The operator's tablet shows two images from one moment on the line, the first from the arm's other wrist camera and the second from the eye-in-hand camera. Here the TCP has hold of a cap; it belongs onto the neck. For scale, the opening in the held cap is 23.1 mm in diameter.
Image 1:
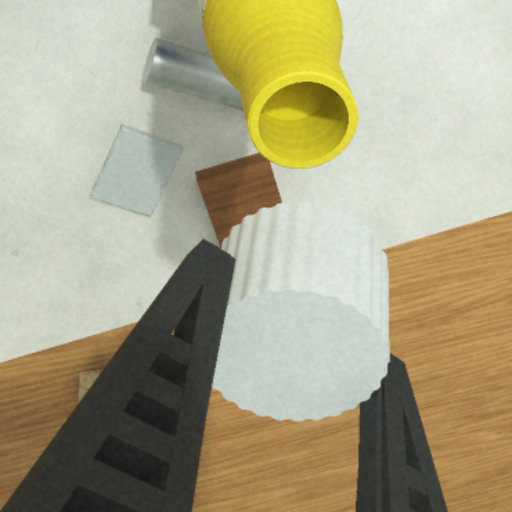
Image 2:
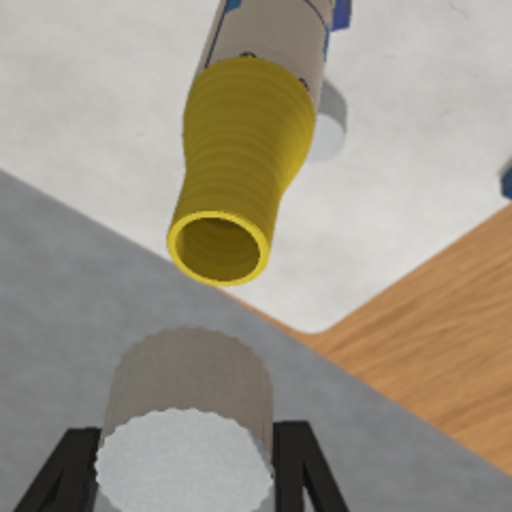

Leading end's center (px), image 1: [303, 269]
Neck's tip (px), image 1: [304, 122]
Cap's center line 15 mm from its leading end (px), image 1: [296, 336]
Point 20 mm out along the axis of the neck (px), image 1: [321, 177]
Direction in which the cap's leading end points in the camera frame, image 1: [-0.03, -0.61, 0.79]
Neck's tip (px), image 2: [217, 250]
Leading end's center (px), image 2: [193, 390]
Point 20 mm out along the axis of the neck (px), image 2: [200, 319]
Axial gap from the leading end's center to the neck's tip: 42.4 mm
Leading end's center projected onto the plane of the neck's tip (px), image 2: [231, 228]
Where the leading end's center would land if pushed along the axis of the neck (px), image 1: [270, 137]

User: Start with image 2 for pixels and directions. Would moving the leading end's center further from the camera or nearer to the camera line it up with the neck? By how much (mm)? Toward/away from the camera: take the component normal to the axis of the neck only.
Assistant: Further, 7.0 mm

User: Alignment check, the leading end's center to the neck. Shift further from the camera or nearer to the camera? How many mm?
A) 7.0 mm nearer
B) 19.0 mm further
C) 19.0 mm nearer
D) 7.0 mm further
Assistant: D

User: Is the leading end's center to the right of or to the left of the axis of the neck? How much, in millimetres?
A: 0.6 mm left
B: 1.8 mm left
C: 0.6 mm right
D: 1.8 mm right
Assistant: D

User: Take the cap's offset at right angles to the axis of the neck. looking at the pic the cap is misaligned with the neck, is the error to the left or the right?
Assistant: to the right

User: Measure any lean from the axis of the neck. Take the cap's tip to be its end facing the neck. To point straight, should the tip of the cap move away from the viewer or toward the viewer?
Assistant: toward

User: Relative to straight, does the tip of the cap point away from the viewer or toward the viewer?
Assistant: away
